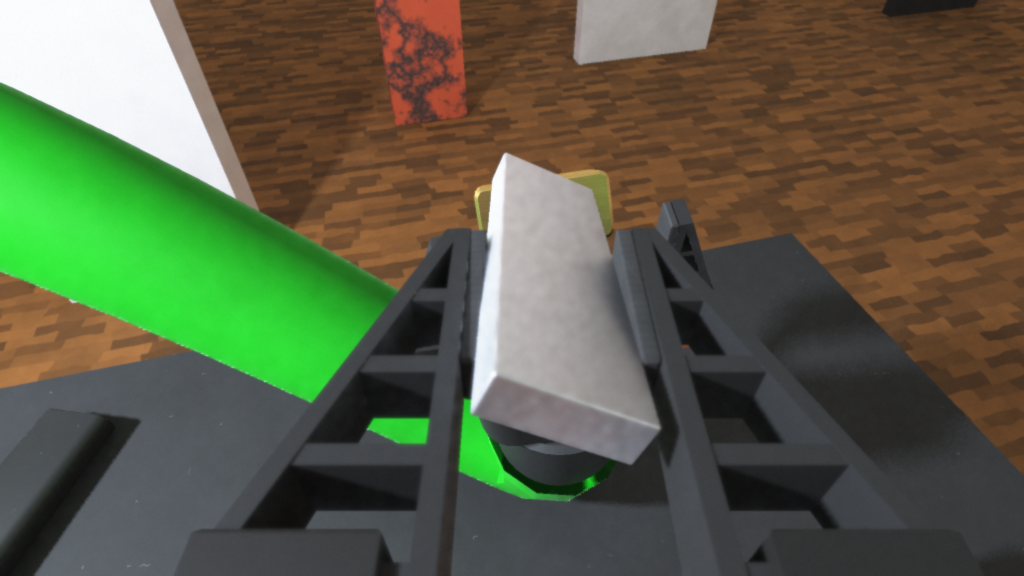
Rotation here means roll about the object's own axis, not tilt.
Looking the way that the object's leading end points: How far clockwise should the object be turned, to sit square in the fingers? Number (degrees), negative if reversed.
-24

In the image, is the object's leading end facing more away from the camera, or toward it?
Away
